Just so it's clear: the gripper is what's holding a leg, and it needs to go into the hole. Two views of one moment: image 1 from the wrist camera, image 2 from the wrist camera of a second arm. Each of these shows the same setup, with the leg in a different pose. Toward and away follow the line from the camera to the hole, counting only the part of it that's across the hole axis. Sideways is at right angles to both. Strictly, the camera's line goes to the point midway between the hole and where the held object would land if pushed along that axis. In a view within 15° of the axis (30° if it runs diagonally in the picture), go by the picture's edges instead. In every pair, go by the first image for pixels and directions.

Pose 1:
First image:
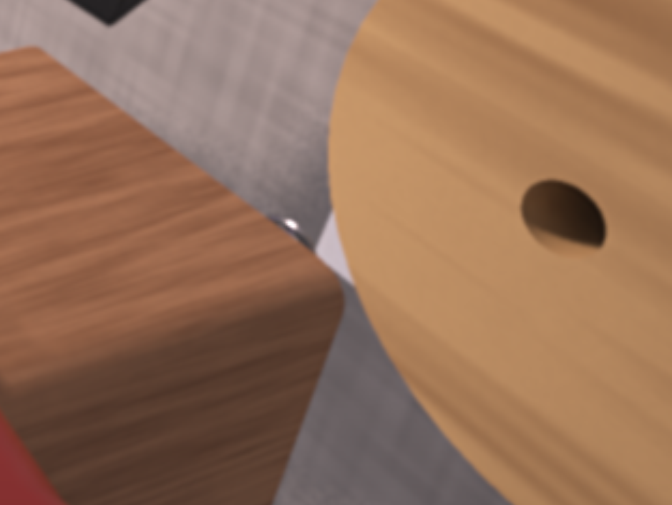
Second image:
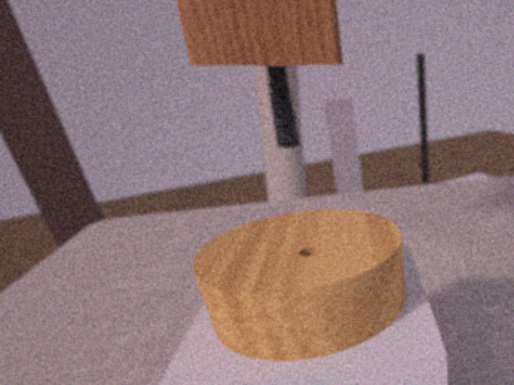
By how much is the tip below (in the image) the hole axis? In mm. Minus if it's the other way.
-3.1
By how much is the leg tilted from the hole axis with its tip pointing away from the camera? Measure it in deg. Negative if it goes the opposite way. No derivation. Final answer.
-1.6
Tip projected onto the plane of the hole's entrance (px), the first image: (514, 192)

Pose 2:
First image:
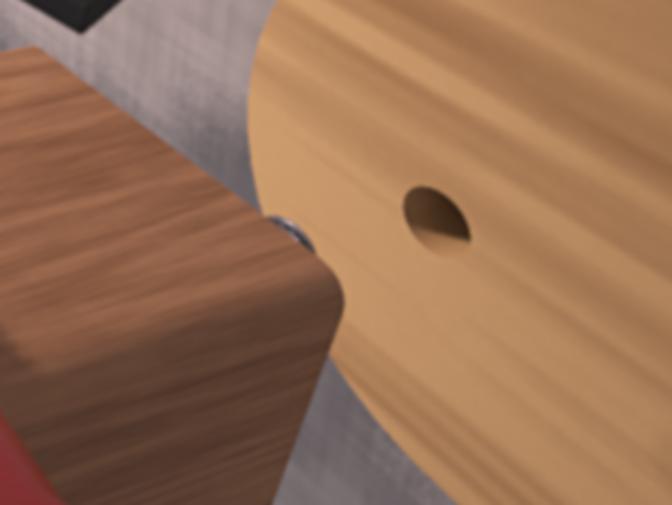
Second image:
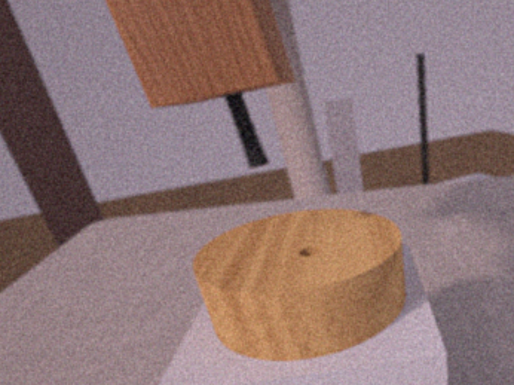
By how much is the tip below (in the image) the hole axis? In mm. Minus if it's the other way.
-1.8
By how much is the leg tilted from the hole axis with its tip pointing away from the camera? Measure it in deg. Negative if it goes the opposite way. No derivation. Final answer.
9.0
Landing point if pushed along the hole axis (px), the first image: (506, 171)

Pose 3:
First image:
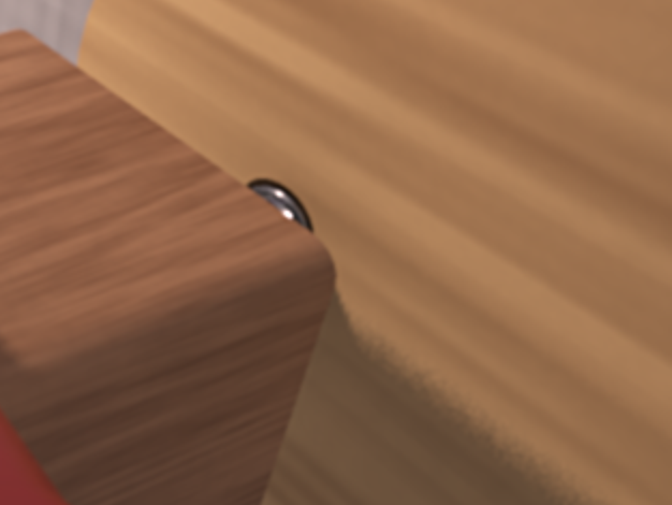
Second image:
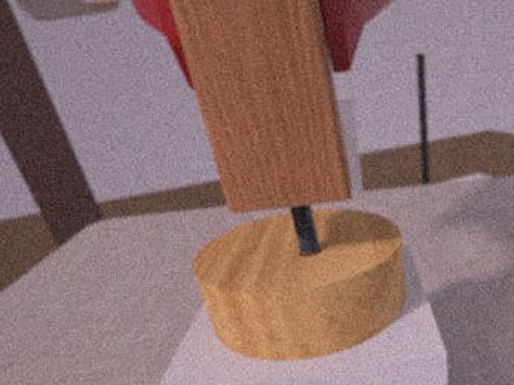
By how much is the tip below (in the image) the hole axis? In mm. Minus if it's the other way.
0.2
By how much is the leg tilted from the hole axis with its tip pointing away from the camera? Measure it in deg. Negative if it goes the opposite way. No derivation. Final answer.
1.2
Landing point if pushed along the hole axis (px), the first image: (278, 222)
